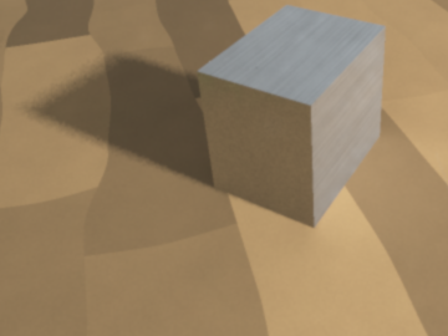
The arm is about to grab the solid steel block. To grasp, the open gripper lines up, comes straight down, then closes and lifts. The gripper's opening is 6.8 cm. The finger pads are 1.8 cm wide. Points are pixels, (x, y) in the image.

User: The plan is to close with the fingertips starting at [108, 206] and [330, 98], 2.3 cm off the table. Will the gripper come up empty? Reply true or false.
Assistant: true
